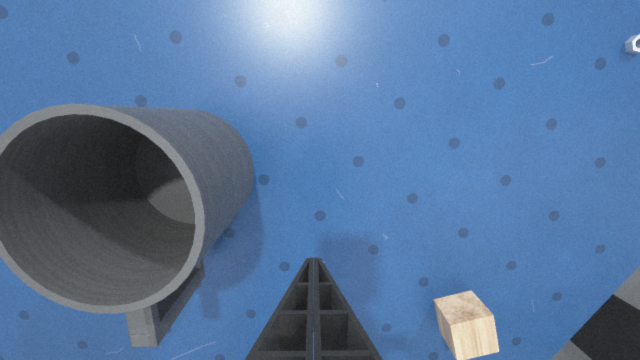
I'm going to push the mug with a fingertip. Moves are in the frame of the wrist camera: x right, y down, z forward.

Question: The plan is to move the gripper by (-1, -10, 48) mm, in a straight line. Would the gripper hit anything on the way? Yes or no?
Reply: No

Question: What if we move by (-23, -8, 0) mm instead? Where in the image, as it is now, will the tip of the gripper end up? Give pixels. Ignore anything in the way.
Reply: (262, 254)

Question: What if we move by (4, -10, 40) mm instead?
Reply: (321, 234)

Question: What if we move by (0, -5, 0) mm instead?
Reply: (313, 261)

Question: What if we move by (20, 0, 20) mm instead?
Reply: (353, 260)

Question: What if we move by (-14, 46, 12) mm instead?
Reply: (284, 359)

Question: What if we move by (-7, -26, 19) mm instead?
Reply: (299, 209)
